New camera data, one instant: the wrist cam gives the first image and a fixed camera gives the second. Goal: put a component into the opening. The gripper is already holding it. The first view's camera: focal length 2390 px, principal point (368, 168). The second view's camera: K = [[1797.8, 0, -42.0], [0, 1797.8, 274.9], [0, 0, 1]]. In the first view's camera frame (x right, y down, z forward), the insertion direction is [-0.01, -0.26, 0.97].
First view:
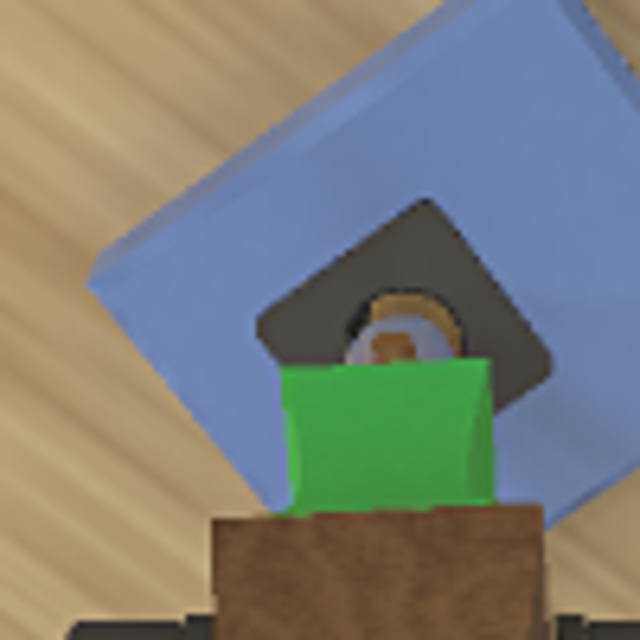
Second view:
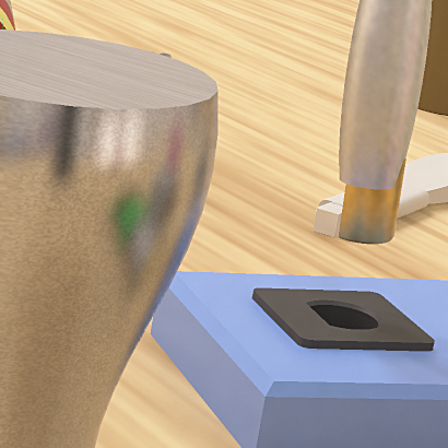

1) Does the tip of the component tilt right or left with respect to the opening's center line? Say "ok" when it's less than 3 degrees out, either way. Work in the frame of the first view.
ok
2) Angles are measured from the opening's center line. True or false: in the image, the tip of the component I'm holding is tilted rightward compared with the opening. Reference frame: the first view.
True
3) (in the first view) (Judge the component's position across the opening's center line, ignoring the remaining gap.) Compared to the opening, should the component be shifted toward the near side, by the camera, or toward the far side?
Toward the far side, 3.9 mm.
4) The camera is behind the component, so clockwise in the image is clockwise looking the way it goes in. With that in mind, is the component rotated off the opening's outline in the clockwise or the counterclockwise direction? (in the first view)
It's rotated off in the clockwise direction.
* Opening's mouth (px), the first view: (404, 348)
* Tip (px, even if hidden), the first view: (404, 342)
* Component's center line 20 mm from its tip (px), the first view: (400, 444)
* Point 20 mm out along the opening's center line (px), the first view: (410, 437)
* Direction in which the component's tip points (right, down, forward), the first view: [0.03, -0.28, 0.96]
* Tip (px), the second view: (360, 233)
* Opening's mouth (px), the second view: (341, 314)
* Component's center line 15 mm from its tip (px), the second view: (377, 121)
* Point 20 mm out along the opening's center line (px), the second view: (370, 165)
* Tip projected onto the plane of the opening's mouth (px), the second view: (347, 305)
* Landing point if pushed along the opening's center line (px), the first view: (402, 302)
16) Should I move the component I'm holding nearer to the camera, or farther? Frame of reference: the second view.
I should move it nearer.
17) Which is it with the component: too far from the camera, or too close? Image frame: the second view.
Too far from the camera, 3.9 mm.
